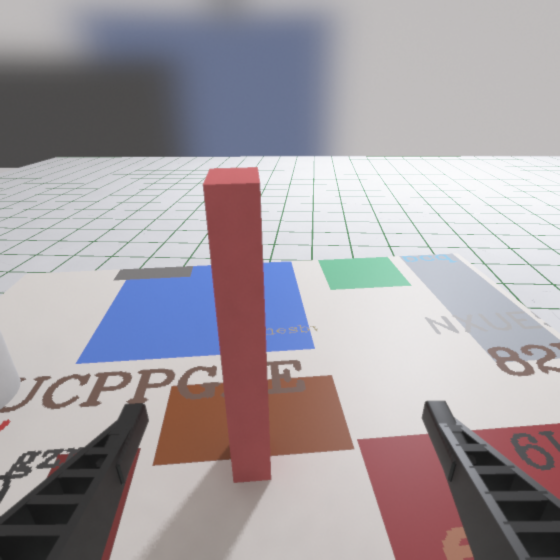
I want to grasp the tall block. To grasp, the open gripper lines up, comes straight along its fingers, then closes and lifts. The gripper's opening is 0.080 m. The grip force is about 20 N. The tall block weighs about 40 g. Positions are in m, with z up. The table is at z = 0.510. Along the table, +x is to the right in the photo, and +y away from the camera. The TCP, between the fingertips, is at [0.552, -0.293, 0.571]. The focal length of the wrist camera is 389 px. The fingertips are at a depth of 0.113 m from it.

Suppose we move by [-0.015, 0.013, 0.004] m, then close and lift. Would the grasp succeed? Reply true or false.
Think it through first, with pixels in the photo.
Open fingertips: [111, 373] and [363, 370]
Their height above the table: 0.065 m
Way in: clear.
Between the pads: nothing. They close 0.008 m short of it.
Answer: false
